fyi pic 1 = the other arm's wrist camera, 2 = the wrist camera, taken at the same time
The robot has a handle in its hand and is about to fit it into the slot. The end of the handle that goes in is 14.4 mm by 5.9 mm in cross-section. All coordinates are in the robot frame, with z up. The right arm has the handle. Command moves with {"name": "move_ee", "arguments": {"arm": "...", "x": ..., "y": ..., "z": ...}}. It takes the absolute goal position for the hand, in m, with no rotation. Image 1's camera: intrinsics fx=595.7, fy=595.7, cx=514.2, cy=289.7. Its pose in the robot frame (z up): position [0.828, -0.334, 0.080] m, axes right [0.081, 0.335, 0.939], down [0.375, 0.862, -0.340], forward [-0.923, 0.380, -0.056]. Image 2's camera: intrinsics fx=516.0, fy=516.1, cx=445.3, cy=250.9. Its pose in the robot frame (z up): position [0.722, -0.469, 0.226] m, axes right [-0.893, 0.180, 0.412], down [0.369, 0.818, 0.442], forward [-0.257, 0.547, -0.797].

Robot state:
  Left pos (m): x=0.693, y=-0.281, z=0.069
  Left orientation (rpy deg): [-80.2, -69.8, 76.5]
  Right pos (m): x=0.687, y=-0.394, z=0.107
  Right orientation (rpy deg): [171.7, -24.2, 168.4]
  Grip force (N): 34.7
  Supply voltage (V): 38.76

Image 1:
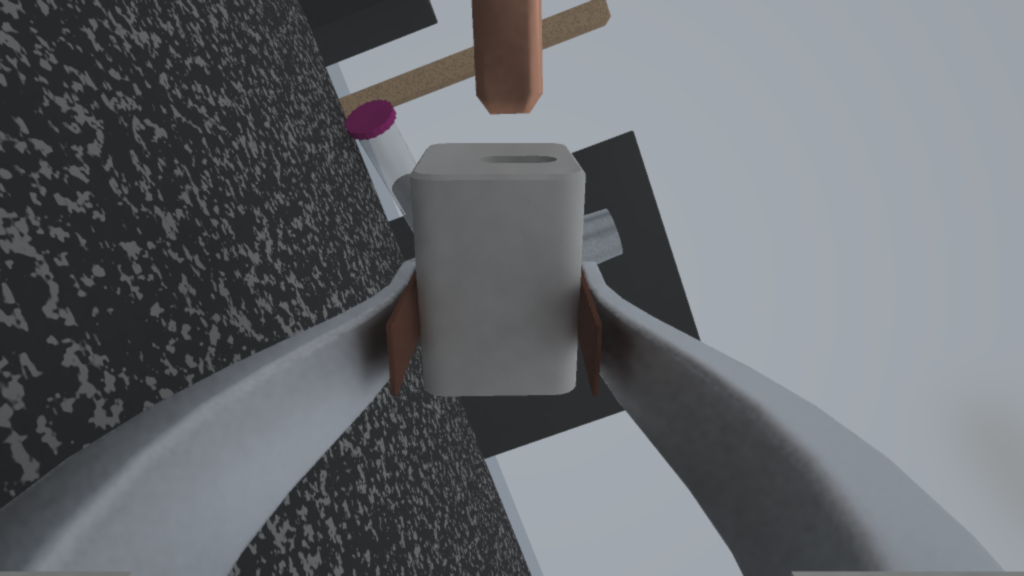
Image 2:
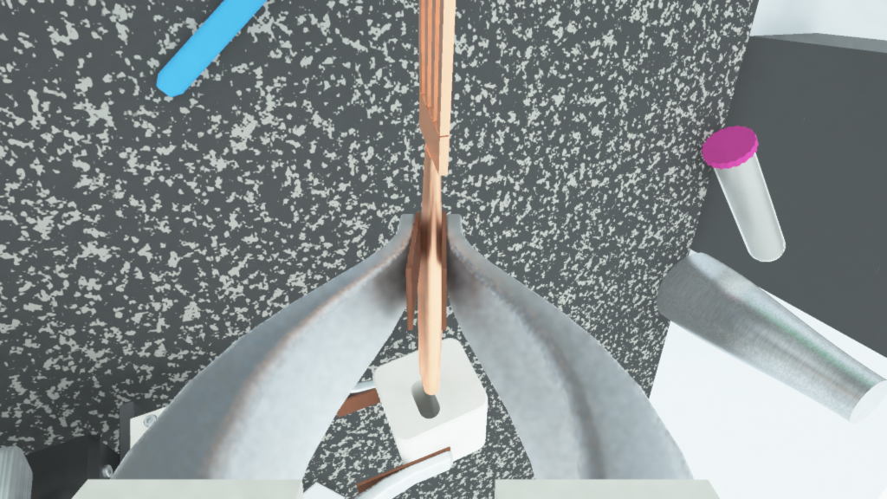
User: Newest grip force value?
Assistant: 34.7 N

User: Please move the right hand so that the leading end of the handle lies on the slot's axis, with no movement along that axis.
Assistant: {"name": "move_ee", "arguments": {"arm": "right", "x": 0.690, "y": -0.393, "z": 0.108}}

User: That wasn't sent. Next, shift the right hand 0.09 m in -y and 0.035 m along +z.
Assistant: {"name": "move_ee", "arguments": {"arm": "right", "x": 0.687, "y": -0.484, "z": 0.142}}
